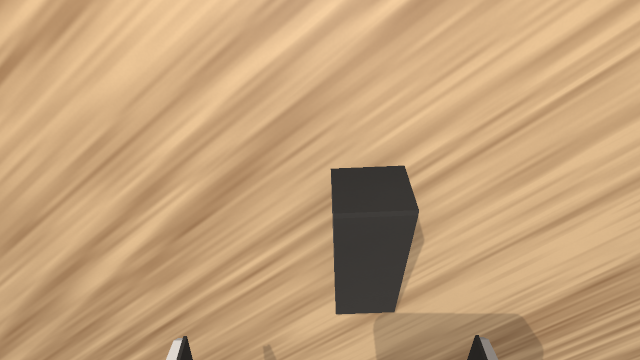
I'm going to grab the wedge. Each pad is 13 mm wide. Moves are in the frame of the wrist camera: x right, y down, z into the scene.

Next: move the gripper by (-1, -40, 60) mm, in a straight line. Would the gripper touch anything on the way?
Yes

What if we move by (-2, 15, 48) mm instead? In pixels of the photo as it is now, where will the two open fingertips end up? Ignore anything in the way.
(220, 340) and (426, 339)

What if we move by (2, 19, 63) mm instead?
(236, 336) and (427, 335)

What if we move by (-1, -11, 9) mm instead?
(194, 305) and (457, 304)

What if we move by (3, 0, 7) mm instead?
(204, 340) and (471, 339)

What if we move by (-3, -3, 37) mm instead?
(209, 304) and (429, 303)
